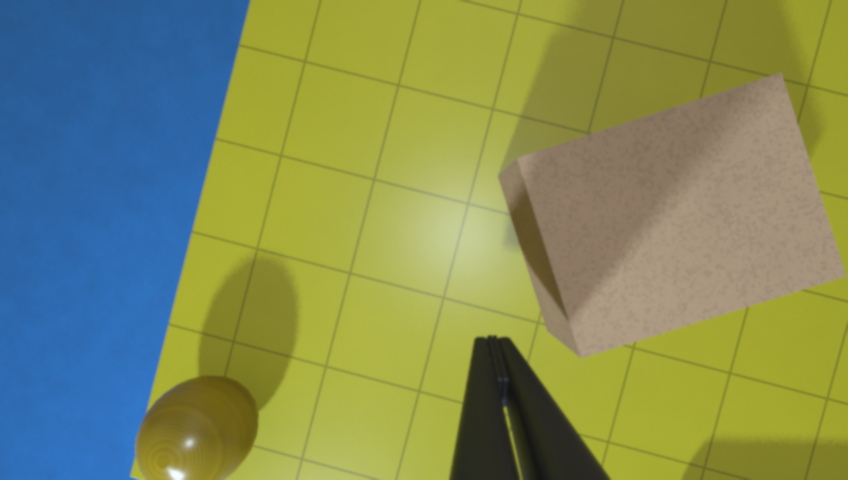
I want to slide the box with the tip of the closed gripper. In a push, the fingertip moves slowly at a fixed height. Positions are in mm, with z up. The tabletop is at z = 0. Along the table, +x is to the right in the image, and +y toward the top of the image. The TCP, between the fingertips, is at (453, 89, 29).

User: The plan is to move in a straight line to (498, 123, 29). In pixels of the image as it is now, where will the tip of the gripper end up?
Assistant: (611, 256)

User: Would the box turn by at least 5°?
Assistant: No
